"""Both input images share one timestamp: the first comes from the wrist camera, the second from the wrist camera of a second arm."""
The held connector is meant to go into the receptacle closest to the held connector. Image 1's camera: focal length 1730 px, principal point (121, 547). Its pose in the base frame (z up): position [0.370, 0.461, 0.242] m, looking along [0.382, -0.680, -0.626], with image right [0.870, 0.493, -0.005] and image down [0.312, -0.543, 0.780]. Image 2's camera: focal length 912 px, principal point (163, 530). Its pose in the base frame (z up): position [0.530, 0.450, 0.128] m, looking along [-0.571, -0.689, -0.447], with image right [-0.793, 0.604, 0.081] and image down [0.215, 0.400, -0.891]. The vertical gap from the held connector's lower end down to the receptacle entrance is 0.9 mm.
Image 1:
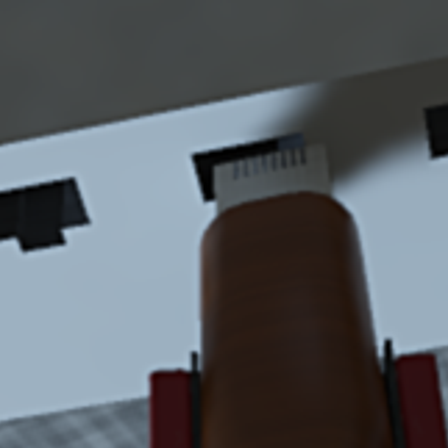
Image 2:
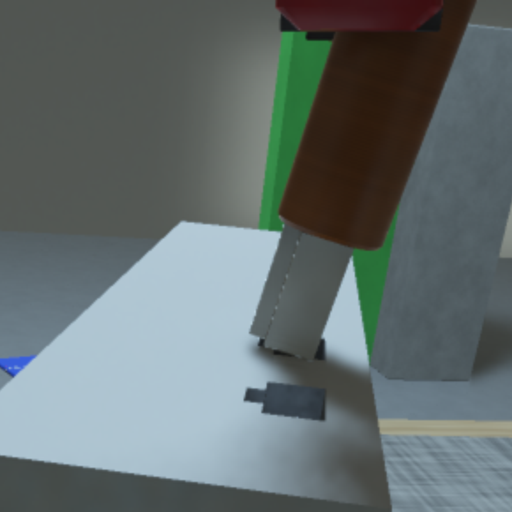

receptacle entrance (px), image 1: (251, 168)
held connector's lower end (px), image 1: (274, 181)
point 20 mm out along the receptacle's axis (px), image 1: (260, 298)
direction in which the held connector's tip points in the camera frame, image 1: [0.03, -0.64, 0.76]
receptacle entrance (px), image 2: (300, 346)
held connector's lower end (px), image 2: (289, 342)
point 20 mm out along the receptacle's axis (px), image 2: (323, 190)
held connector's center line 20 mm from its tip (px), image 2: (342, 190)
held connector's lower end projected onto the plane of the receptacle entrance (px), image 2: (288, 348)
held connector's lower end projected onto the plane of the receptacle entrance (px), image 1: (274, 175)
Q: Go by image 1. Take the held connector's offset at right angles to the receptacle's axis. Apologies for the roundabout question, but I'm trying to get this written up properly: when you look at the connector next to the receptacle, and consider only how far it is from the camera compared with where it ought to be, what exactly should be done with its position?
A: Move it closer to the camera
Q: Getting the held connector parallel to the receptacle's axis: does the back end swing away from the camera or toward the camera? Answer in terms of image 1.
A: away
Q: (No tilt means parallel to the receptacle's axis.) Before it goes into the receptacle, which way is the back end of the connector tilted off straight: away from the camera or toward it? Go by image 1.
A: The back end is tilted 11° toward the camera.
